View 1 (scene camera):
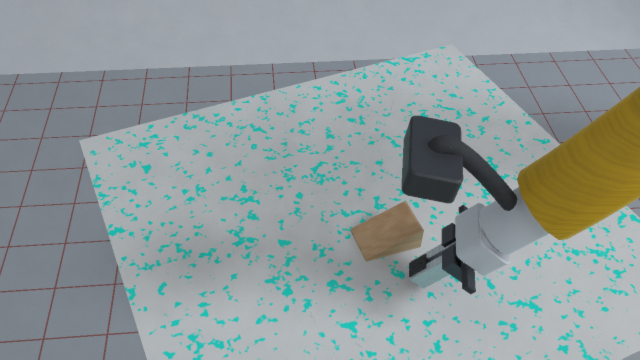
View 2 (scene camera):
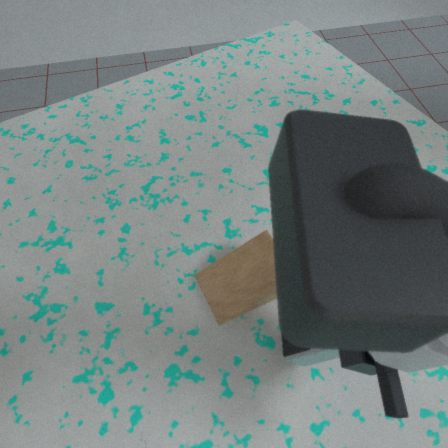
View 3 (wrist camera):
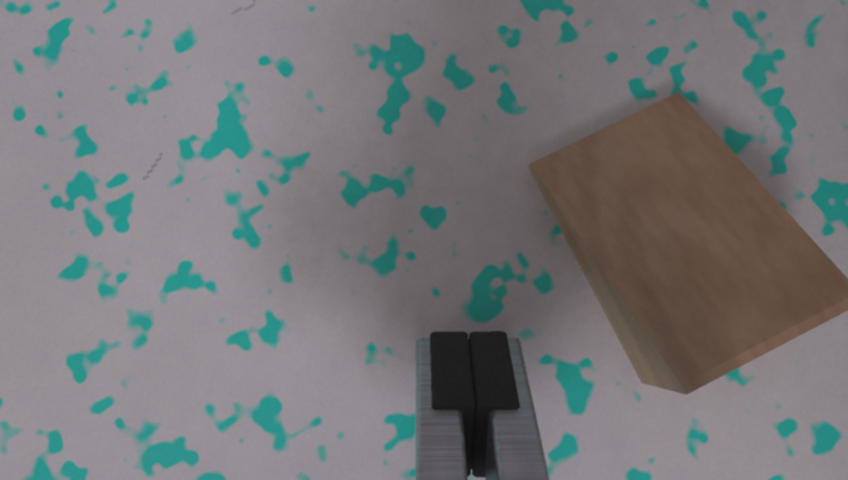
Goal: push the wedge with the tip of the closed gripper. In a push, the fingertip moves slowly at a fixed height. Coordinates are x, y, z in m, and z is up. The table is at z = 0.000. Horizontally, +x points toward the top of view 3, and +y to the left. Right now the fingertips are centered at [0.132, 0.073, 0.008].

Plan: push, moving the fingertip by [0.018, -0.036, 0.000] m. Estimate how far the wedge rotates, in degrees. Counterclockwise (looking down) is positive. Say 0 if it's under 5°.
0
